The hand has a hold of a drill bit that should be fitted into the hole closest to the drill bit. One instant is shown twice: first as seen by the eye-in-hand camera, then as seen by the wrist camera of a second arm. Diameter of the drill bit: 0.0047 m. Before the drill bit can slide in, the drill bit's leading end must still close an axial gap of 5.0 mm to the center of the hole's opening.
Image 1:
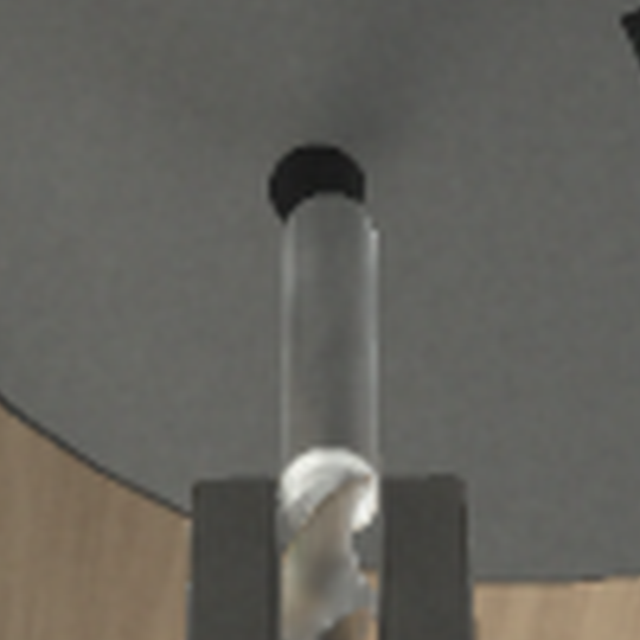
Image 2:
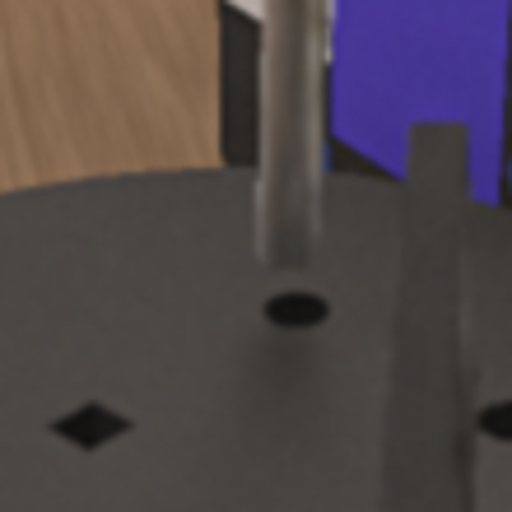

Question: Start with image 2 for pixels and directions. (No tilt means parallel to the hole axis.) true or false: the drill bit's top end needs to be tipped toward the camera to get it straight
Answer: false
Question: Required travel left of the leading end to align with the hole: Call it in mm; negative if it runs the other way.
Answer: -0.6
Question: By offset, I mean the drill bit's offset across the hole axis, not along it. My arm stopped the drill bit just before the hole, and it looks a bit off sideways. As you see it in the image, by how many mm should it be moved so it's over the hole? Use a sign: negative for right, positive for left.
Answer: -0.6 mm
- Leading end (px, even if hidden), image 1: (329,230)
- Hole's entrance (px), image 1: (317,188)
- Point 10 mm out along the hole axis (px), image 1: (318,271)
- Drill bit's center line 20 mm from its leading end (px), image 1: (329,398)
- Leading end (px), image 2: (288,257)
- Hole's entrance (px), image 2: (296,309)
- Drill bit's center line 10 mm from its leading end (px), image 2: (291,146)
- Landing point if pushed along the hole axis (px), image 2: (288,311)
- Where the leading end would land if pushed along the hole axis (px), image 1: (328,189)
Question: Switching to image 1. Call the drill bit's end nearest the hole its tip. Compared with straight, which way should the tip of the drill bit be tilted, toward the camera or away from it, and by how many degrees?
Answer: Toward the camera, 2°
